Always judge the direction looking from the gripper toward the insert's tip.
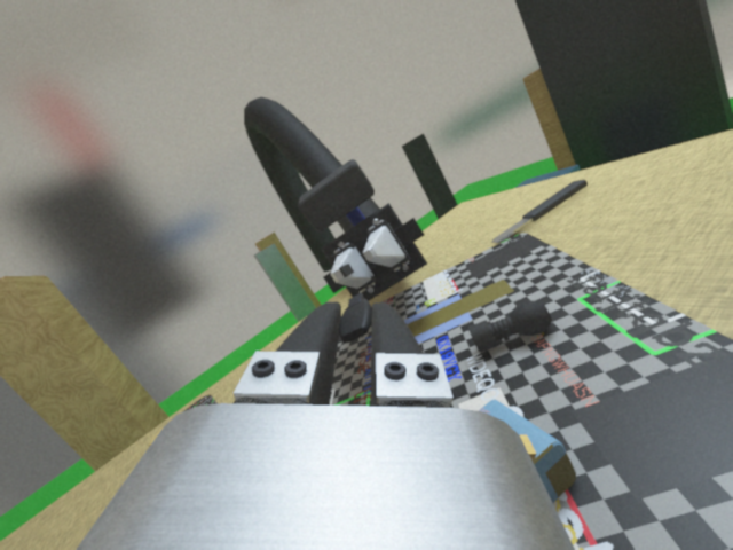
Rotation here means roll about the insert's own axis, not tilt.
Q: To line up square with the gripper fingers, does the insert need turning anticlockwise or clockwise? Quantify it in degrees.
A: 30° clockwise

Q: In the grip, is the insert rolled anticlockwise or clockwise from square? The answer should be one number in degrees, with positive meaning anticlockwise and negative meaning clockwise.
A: 30
